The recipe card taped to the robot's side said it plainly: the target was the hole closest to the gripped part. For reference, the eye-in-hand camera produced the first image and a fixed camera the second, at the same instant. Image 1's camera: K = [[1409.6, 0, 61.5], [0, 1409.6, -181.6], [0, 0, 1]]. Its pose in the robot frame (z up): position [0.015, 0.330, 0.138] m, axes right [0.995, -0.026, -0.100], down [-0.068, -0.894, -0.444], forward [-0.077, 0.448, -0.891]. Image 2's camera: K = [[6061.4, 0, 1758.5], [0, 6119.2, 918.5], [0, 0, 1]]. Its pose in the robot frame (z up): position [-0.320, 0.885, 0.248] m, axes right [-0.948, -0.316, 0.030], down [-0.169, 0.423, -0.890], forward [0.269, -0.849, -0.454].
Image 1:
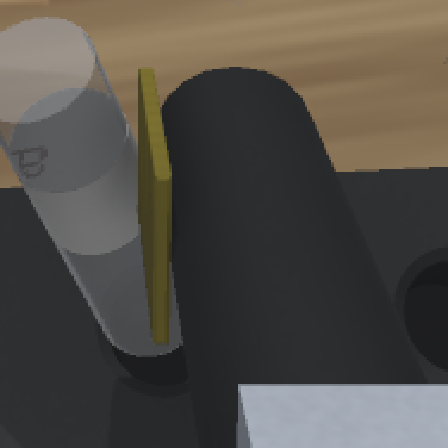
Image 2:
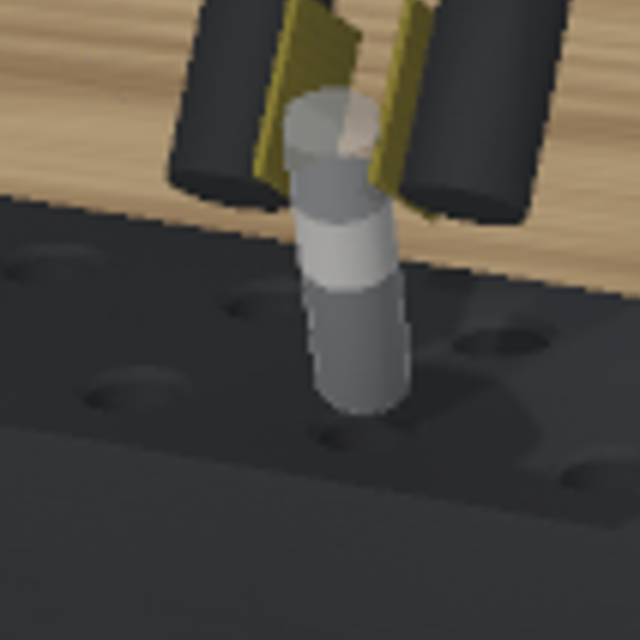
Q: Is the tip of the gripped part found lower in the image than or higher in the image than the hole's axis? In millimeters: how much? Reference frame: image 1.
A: 0.8 mm higher
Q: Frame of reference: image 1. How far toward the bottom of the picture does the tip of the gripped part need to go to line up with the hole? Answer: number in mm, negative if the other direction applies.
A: 0.8
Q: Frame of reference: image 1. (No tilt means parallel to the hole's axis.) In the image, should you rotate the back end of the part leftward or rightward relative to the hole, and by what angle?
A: Rightward, 11°
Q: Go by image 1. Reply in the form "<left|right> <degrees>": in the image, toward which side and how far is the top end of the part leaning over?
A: left 11
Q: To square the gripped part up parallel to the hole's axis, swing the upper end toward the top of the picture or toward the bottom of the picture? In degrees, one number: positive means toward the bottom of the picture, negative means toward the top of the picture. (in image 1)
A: 21
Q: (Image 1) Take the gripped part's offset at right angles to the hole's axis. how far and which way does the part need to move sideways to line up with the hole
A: 0.6 mm right
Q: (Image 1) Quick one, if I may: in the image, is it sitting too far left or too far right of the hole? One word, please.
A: left
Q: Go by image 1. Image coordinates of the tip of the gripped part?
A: (152,310)
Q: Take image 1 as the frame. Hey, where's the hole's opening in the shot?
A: (161,326)
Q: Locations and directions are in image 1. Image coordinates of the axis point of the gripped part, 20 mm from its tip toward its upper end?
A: (96,197)
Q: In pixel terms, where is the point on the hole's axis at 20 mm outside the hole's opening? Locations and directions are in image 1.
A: (153,298)
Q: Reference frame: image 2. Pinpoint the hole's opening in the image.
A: (367,428)
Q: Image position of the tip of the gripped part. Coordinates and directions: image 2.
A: (364,383)
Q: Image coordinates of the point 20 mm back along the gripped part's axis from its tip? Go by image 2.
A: (348,251)
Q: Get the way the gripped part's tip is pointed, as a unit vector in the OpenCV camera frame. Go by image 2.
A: [-0.09, 0.63, 0.77]
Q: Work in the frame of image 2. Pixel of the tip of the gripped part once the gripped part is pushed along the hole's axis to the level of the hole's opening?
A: (368,431)
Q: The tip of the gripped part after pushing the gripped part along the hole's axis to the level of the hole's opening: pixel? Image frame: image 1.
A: (155,318)
